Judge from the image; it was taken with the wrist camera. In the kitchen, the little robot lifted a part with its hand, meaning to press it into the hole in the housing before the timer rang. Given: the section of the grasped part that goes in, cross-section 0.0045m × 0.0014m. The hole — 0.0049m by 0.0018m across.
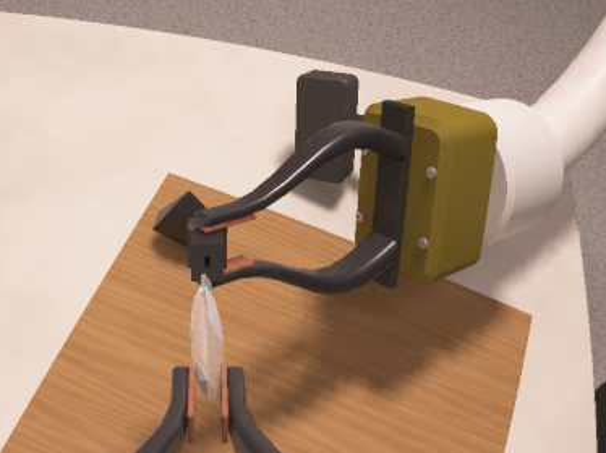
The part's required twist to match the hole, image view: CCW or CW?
CW
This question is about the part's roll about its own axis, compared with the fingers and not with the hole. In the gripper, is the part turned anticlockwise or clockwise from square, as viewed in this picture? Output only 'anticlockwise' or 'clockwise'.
anticlockwise
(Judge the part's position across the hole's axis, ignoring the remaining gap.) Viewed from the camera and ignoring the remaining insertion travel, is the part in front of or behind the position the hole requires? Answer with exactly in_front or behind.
in_front
